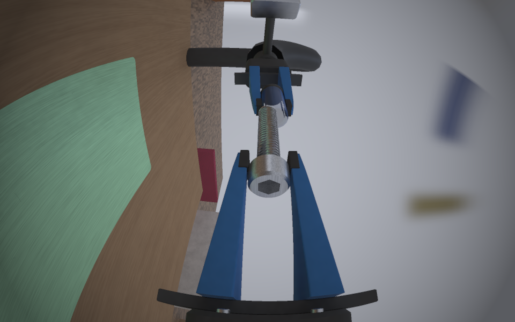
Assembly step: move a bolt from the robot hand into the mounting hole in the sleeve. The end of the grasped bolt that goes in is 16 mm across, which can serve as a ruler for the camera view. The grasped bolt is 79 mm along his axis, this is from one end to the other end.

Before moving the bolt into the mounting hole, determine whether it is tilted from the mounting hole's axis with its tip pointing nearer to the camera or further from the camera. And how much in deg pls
1 degree nearer

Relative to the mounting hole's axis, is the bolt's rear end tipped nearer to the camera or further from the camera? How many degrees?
1 degree further

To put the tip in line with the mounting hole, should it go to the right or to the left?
Right

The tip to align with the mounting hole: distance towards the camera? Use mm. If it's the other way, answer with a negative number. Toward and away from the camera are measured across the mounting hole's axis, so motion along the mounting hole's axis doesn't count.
-10.0
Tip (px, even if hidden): [267, 112]
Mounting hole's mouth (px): [275, 117]
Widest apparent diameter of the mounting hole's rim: 19 px
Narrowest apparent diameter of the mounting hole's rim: 16 px
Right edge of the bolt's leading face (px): [275, 112]
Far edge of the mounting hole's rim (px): [276, 125]
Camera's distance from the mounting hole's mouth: 18.6 cm
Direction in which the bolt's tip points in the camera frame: [0.03, -0.71, 0.70]
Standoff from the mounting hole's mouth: 6.5 mm
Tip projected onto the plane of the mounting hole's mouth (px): [267, 109]
